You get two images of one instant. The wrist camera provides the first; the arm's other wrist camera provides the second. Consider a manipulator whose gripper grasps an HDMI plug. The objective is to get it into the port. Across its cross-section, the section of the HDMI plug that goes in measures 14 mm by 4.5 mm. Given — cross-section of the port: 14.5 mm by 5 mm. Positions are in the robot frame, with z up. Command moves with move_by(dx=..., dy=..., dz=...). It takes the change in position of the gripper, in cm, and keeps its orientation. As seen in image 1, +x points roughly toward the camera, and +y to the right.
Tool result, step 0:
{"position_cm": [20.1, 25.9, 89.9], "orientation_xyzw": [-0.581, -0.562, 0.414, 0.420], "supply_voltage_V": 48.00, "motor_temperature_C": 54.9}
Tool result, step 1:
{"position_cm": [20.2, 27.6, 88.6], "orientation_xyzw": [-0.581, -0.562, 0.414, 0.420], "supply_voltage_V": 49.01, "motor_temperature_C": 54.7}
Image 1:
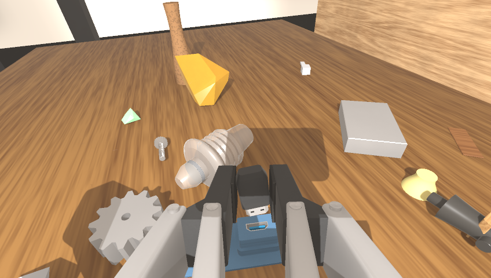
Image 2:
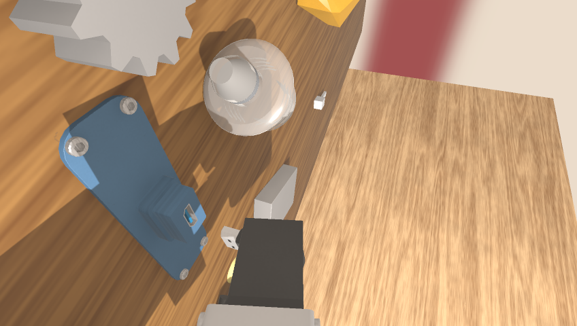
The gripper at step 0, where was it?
[20.1, 25.9, 89.9]

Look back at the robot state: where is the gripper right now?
[20.2, 27.6, 88.6]
